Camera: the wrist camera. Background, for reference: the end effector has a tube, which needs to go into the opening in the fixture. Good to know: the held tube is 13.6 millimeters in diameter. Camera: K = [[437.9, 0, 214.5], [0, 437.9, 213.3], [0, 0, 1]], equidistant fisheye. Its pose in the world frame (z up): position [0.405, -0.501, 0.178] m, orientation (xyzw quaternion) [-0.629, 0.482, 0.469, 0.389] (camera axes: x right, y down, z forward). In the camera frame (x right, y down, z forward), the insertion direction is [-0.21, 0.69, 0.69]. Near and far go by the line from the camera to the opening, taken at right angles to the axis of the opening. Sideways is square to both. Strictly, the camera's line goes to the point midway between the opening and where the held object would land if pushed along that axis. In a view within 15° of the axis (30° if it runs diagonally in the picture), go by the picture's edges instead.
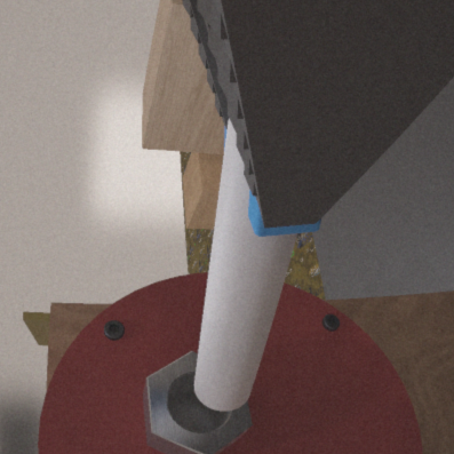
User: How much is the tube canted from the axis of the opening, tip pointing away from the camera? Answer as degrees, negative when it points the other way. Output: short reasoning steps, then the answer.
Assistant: If it were straight, the tube would be seen about 26° from end-on
It's seen about 33° from end-on
Its rear end leans 33 - 26 = 7° further from the camera, so its tip points nearer to the camera
Answer: -7
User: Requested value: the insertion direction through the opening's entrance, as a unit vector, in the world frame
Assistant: [-0.84, 0.55, 0.00]
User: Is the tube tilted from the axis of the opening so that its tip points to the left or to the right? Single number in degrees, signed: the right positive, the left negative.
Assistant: 10
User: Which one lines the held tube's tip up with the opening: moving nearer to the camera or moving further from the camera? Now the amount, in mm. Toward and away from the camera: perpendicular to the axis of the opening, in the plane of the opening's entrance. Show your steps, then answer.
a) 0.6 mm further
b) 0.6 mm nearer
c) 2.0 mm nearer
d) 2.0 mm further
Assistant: Tip at (222, 386), opening at (199, 401)
Gap along the axis ≈ 10.4 mm
Pushed straight in, it lands at (213, 401)
Its miss has a component of 6.9 px further from the camera
Scale that way ≈ 3.49 px/mm
Offset = 6.9 / 3.49 = 2.0 mm
Answer: c
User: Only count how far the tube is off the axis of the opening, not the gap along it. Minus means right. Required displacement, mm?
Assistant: 3.0 mm
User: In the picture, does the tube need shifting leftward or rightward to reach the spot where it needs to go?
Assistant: It needs shifting leftward.
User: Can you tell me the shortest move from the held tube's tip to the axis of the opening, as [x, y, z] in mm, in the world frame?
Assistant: [0.1, 0.1, 3.6]
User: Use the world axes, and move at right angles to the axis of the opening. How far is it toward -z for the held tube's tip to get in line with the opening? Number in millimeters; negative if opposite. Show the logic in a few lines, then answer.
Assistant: Move to the right ≈ -3.0 mm, along [-0.32, -0.50, -0.80]
Move further from the camera ≈ -2.0 mm, along [0.44, 0.67, -0.60]
z: -3.0 × -0.8 + -2.0 × -0.6 = 3.6 mm
Answer: -3.6
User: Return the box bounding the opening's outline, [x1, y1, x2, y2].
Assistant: [167, 372, 231, 431]
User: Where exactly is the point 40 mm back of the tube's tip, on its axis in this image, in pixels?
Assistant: (249, 263)
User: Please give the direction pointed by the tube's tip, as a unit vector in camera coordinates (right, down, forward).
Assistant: [-0.10, 0.82, 0.57]
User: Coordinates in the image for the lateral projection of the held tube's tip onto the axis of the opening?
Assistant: (207, 387)
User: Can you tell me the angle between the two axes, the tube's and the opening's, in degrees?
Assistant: 12°
